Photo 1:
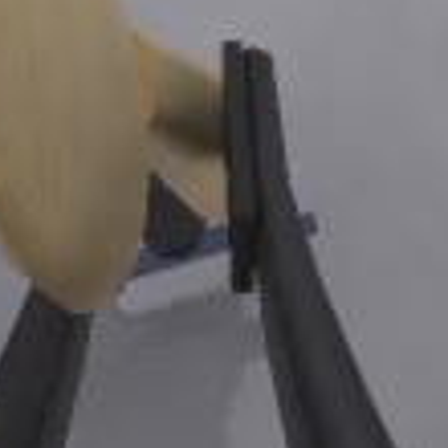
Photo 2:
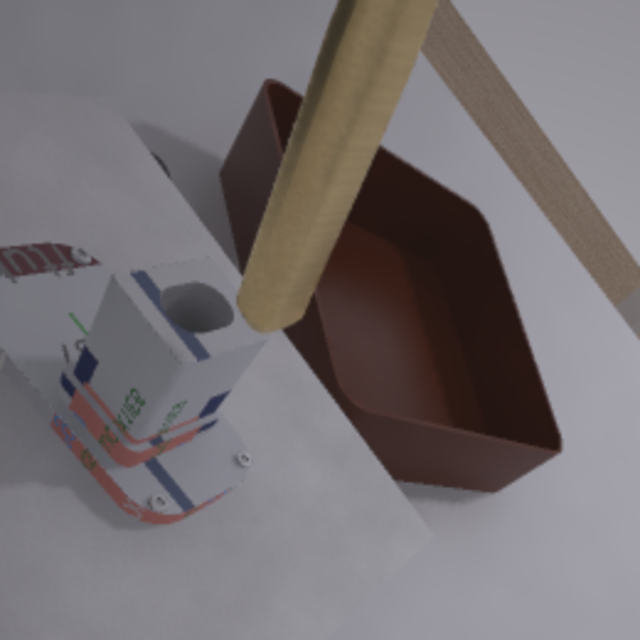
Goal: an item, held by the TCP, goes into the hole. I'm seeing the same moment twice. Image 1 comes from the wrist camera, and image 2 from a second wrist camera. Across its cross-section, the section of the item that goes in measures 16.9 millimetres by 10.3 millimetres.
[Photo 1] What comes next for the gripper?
Swing the item's back end 11 degrees right and 3 degrees toward the top of the picture, pivoting on its bottom. Move the item 15.1 mm left and 2.1 mm toward the bottom of the picture. Then slide it straight in.
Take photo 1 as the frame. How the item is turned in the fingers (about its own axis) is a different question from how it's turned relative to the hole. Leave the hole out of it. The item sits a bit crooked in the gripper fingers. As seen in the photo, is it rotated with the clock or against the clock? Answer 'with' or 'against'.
against
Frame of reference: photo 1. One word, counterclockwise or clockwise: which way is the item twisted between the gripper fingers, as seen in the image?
counterclockwise
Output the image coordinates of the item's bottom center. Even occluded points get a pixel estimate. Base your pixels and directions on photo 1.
(259, 171)
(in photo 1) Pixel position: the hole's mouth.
(168, 195)
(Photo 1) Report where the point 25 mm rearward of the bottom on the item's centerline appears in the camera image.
(243, 160)
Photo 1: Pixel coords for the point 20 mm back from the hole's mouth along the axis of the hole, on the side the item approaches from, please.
(169, 182)
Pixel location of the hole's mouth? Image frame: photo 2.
(198, 307)
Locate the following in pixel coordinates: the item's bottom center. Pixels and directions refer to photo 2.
(265, 321)
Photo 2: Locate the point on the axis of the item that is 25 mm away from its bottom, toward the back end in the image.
(305, 218)
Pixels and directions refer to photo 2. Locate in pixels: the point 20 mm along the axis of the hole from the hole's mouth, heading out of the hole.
(233, 246)
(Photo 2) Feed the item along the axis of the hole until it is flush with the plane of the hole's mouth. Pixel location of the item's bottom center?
(235, 363)
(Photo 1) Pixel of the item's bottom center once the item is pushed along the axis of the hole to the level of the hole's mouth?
(252, 182)
